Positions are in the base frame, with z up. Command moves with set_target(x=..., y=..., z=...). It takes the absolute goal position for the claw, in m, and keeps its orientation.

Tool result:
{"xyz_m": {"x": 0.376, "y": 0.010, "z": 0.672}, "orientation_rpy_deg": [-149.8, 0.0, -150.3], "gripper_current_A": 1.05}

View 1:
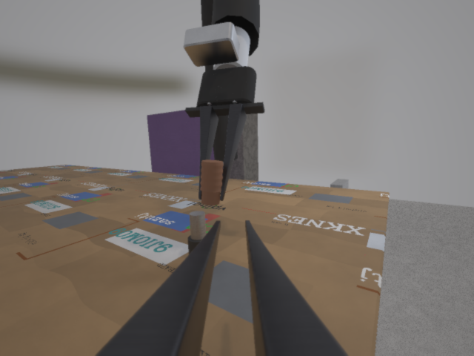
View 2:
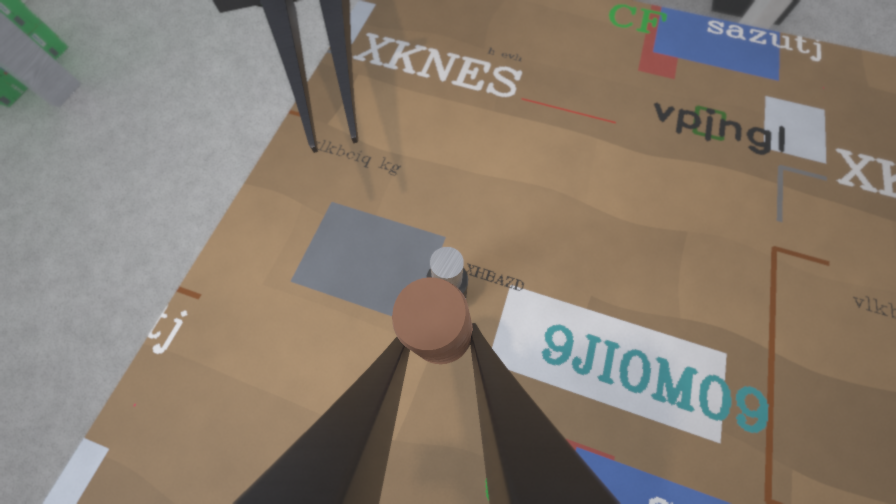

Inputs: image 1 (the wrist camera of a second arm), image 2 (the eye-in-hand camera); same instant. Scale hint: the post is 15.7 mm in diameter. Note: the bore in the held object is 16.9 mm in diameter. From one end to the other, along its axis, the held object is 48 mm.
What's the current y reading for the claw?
0.010
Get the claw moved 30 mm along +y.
set_target(x=0.376, y=0.040, z=0.672)
